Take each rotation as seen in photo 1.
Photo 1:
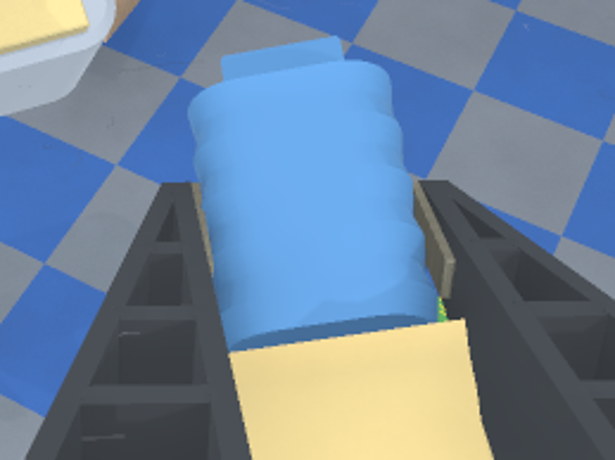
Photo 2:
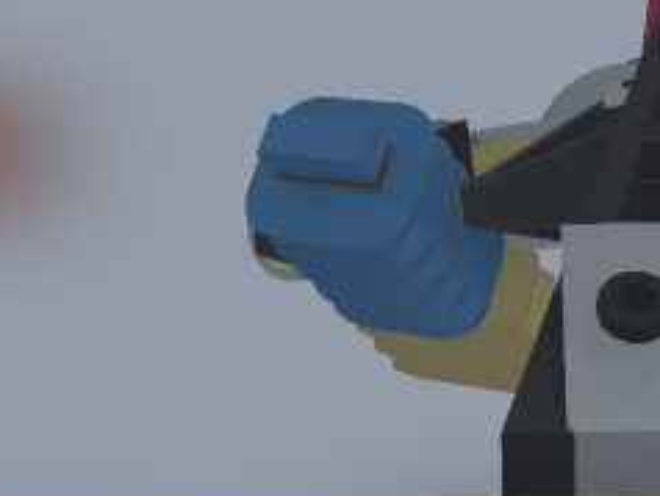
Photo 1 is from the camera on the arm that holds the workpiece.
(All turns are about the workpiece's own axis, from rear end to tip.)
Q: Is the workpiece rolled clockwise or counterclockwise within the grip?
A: Counterclockwise
